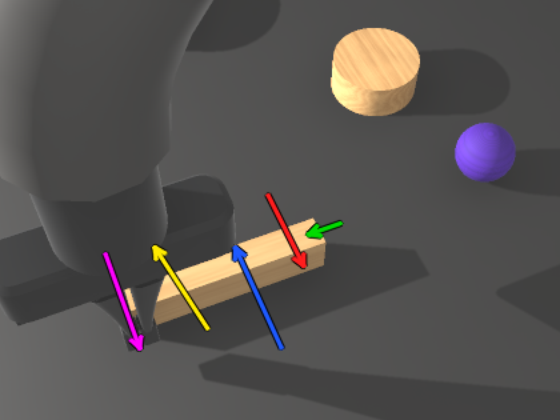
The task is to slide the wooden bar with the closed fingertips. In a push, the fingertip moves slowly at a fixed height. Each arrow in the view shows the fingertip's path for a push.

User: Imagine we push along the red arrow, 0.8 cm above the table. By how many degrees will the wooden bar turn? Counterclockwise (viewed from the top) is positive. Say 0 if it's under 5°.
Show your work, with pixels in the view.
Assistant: The push goes from (268, 195) to (303, 265).
In the view, it goes mostly down.
The center of mass is at (222, 275). Projected to the push's height, it's at (222, 280).
The push's line passes right of the center of mass.
Pushing down, right of the center of mass, turns it clockwise.
Answer: -18
